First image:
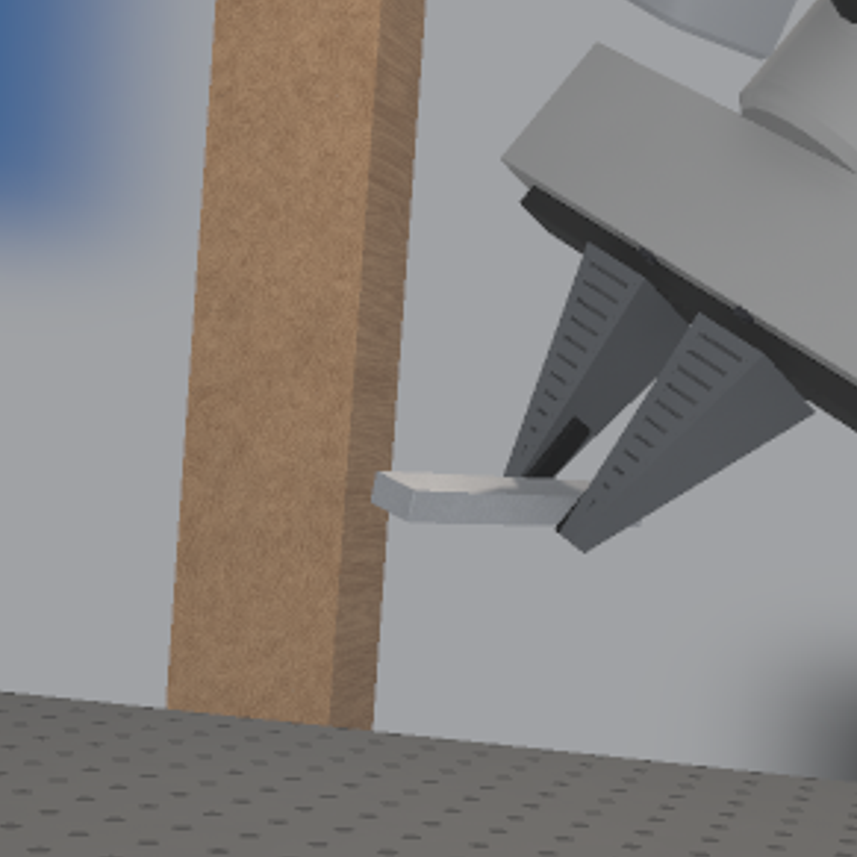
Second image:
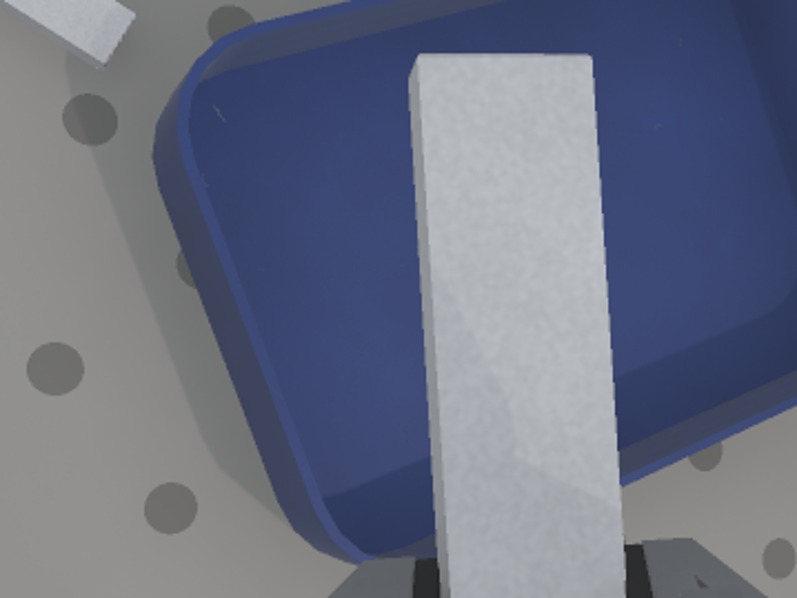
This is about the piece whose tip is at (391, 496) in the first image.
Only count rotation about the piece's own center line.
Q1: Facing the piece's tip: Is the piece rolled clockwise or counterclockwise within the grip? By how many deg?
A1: Counterclockwise, 11.0°
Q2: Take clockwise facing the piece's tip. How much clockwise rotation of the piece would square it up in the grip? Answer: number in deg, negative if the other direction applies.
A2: +11.0
